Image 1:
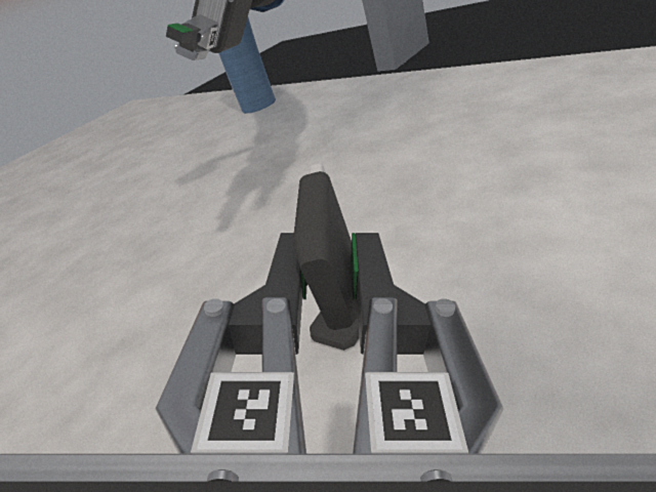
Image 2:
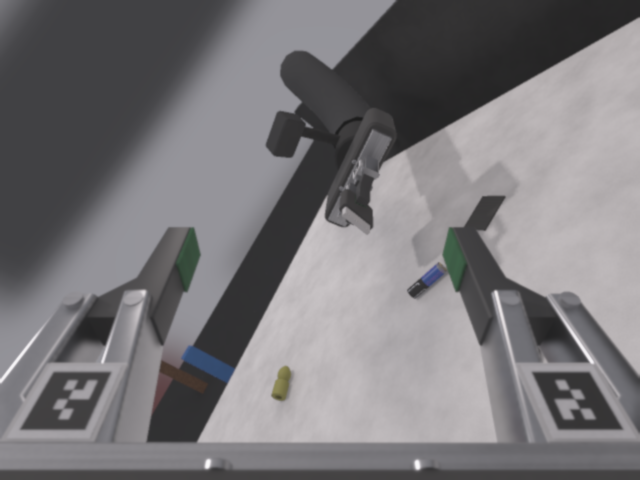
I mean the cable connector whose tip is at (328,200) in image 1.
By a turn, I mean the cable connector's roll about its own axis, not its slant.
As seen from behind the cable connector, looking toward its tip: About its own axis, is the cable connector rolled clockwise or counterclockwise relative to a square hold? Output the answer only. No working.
counterclockwise

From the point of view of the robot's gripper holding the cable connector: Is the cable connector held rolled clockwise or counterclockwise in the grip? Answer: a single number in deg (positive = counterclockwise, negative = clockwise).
17

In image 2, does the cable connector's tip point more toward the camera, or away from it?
toward

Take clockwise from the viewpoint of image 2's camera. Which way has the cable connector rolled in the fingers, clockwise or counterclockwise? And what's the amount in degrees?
clockwise, 17 degrees
